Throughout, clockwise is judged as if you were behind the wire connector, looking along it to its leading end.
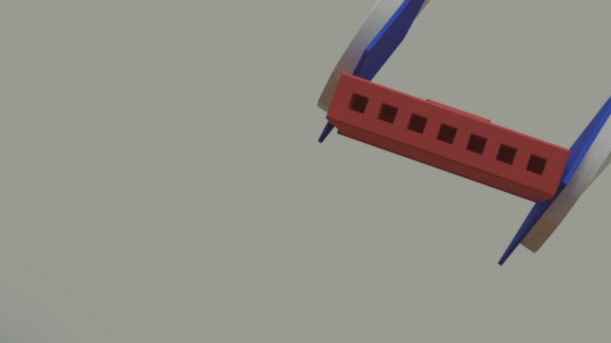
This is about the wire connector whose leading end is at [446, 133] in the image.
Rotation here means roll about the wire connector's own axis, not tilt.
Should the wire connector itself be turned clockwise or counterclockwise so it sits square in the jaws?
Counterclockwise
